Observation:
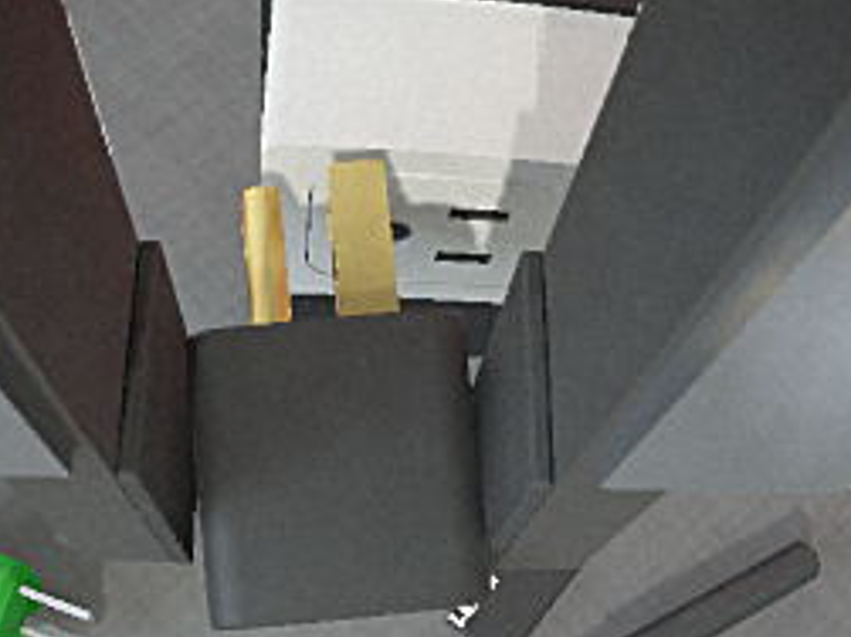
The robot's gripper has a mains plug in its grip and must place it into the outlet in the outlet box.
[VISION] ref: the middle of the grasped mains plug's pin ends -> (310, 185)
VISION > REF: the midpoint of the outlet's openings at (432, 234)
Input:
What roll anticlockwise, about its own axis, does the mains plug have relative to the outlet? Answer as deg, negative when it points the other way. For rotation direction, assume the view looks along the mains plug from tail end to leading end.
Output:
2
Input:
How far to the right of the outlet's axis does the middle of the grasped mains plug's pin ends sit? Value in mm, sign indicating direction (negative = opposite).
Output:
-15.5
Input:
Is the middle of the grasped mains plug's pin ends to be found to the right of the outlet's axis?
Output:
no
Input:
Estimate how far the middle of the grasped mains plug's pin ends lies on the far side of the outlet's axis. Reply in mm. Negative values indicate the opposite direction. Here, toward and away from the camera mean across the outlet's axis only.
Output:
-16.4
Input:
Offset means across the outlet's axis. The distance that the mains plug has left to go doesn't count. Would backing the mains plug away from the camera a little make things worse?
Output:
No
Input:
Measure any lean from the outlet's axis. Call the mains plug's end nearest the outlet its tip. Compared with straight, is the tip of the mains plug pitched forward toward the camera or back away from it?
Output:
The tip is pitched forward toward the camera.
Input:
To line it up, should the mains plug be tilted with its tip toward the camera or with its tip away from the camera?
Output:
Tilt it 10° with its tip away from the camera.
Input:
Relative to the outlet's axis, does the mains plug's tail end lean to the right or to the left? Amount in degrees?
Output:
right, 7°
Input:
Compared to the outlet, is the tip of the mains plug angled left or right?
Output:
Left.
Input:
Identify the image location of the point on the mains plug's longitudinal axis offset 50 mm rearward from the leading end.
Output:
(350, 611)
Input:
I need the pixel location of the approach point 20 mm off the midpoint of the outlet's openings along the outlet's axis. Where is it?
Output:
(433, 374)
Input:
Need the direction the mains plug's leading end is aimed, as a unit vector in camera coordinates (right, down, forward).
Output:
[-0.10, -0.99, 0.04]
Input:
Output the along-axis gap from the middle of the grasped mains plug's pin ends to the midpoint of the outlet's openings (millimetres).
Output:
2.2 mm
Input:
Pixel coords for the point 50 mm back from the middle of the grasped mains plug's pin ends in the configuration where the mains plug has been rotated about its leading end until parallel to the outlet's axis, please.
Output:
(294, 611)
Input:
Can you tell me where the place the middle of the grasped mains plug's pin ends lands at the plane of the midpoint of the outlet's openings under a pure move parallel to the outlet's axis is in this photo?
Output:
(310, 170)
